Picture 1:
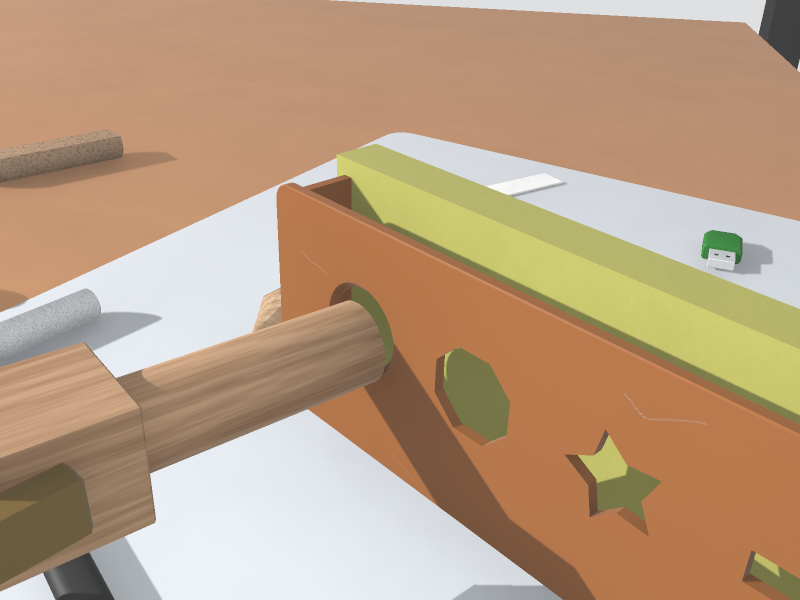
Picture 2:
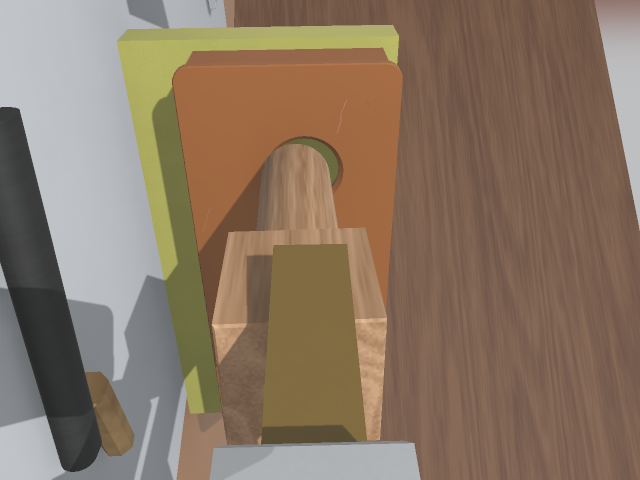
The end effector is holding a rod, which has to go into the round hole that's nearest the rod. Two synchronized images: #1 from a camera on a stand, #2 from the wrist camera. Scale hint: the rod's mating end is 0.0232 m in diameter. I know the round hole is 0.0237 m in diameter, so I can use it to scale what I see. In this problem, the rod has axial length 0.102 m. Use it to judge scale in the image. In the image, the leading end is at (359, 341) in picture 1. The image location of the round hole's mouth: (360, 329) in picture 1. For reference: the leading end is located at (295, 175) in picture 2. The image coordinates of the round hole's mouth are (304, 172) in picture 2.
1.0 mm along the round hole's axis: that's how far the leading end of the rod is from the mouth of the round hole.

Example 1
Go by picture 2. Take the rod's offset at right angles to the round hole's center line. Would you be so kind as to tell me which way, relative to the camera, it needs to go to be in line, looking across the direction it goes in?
Toward the camera
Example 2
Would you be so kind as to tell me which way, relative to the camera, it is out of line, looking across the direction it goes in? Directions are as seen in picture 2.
Away from the camera
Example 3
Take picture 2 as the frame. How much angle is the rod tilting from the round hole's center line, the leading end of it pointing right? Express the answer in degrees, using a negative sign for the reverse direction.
-1
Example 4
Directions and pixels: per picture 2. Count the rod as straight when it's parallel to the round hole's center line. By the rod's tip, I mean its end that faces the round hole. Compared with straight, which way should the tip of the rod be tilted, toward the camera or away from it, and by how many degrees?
Toward the camera, 4°
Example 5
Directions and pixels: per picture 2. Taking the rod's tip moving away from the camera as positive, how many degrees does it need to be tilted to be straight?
-4°
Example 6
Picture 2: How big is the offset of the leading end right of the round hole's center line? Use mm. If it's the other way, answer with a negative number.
-3.0
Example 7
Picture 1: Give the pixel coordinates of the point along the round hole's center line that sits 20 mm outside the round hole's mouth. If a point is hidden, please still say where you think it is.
(300, 355)
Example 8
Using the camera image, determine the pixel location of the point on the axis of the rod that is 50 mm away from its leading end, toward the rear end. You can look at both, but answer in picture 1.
(189, 404)
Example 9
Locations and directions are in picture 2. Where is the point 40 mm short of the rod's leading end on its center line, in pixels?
(297, 231)
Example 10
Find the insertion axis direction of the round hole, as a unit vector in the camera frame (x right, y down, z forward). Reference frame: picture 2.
[-0.04, -0.56, 0.83]
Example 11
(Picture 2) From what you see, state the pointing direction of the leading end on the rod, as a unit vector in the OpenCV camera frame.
[-0.05, -0.50, 0.87]
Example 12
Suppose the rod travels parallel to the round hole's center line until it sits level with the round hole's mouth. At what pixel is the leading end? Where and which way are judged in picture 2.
(295, 174)
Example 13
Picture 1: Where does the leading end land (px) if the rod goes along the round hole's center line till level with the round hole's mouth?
(362, 340)
